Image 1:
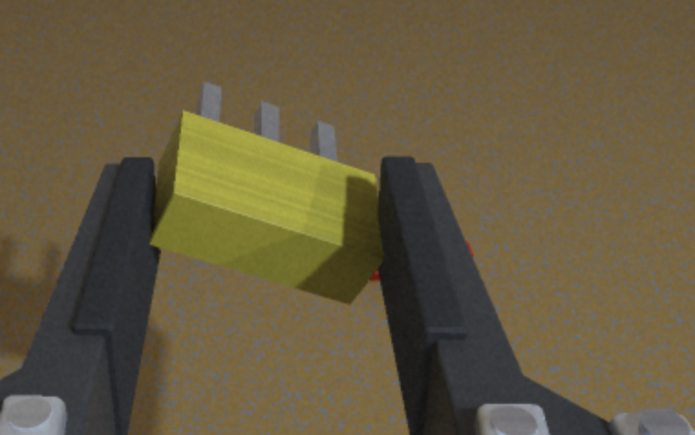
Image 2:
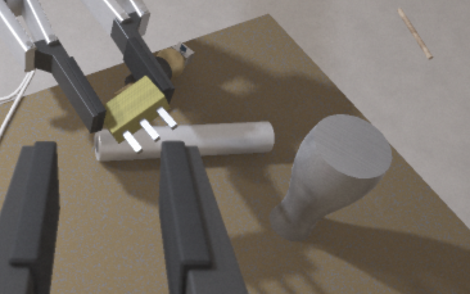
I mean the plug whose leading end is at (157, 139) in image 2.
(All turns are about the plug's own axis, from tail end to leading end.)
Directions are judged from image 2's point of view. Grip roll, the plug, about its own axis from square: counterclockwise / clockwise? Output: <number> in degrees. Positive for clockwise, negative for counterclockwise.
-23.8
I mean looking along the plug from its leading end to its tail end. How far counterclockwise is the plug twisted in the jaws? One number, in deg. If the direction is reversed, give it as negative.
+23.8
